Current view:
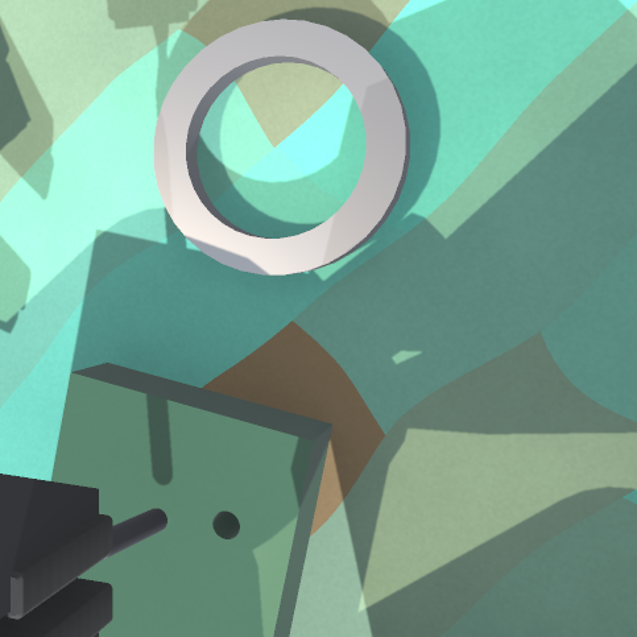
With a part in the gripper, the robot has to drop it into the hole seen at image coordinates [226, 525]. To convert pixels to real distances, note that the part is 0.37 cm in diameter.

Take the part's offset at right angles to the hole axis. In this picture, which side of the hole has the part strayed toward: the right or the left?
It has strayed toward the left.
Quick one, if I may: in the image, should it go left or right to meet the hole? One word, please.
right
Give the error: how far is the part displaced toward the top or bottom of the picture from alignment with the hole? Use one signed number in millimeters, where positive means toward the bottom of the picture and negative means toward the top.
-0.6 mm
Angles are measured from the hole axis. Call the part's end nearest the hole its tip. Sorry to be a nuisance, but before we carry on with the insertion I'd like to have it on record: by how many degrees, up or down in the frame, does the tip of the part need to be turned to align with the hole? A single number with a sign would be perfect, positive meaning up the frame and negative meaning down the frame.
+5.2°
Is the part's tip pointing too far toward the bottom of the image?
Yes
